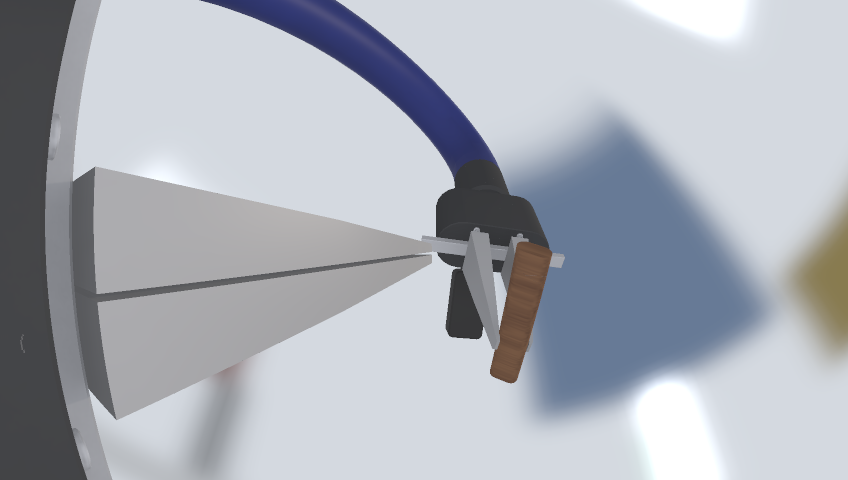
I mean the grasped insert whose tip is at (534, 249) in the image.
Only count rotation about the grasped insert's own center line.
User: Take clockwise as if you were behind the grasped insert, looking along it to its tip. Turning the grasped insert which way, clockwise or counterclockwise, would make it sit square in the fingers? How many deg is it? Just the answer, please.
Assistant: 28° clockwise
